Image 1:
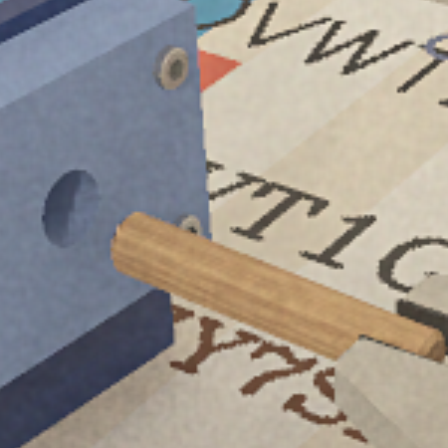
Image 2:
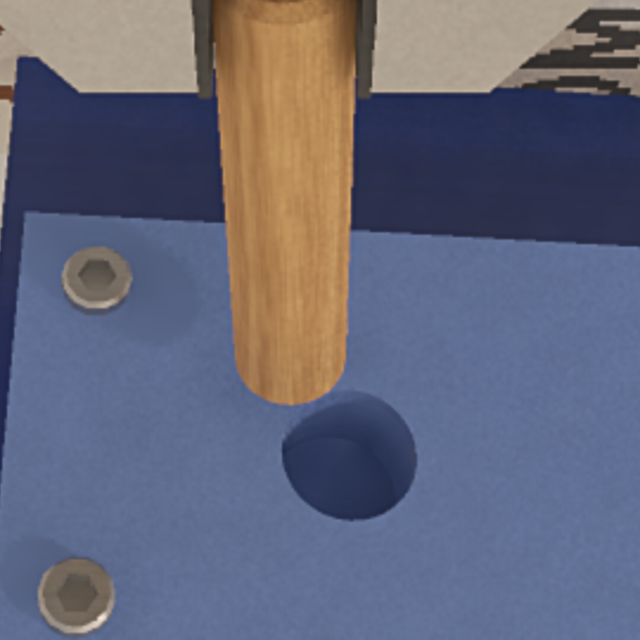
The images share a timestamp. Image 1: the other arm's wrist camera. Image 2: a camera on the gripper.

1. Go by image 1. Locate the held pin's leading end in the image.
[126, 240]
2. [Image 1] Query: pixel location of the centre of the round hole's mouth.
[71, 208]
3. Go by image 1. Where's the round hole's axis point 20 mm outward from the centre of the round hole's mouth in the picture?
[194, 266]
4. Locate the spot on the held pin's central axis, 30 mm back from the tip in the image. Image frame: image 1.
[334, 325]
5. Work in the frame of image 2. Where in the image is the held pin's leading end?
[290, 358]
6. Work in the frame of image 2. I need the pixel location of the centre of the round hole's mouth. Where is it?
[349, 453]
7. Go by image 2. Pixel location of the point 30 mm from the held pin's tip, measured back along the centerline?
[286, 106]
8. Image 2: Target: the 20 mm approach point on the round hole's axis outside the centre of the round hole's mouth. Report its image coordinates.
[398, 329]
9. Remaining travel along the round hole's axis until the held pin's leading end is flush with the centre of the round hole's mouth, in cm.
0.40 cm
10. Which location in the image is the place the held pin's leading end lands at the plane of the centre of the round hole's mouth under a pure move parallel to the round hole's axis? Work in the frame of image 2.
[283, 382]
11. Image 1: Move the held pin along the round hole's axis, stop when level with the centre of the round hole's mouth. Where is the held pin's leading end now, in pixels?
[102, 229]
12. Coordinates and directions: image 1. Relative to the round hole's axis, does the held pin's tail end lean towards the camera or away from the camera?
Away
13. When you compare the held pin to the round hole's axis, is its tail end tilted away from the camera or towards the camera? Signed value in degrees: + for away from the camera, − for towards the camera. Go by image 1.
+8
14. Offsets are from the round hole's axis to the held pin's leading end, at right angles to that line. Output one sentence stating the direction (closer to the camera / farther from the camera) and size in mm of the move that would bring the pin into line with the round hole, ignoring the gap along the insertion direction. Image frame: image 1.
Move it 6.7 mm closer to the camera.
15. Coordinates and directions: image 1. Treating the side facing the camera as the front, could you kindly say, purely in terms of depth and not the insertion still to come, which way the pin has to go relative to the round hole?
Toward the front
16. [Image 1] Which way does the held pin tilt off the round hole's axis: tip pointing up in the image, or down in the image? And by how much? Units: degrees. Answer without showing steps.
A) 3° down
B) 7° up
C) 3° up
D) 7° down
A
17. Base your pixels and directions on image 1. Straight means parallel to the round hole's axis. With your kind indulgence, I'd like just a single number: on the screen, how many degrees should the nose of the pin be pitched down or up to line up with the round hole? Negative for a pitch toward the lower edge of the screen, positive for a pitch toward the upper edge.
+3°
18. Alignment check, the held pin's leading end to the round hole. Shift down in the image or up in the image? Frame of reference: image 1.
Up
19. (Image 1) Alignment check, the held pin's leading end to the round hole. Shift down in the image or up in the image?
Up
